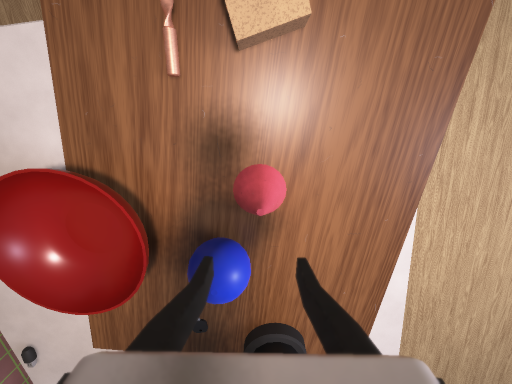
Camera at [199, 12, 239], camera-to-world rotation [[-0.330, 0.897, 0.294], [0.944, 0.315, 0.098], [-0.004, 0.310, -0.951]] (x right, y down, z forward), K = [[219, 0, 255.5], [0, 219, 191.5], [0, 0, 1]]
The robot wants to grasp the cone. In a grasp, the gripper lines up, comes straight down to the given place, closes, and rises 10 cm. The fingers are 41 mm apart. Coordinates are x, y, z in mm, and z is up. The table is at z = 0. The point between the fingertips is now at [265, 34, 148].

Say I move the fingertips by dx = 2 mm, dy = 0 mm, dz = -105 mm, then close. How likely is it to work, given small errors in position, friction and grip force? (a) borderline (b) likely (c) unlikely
b

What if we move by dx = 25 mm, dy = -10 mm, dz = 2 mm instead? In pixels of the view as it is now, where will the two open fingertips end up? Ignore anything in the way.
[180, 302] and [260, 303]

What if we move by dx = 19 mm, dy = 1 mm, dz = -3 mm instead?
[205, 291] and [282, 292]
